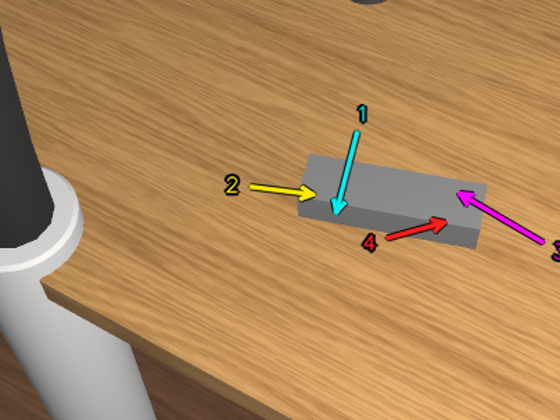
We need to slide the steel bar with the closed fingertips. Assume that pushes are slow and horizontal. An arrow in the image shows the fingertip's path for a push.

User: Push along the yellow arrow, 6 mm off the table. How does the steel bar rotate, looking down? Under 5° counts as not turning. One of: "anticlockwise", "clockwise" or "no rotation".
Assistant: no rotation
